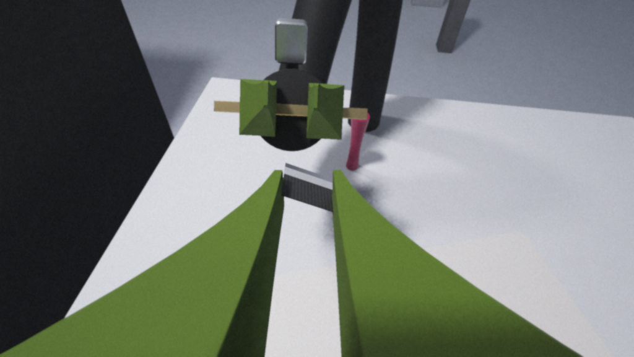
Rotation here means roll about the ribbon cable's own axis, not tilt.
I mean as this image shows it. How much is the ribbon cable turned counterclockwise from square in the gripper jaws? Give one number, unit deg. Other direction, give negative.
-22
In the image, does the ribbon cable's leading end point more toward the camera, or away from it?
away
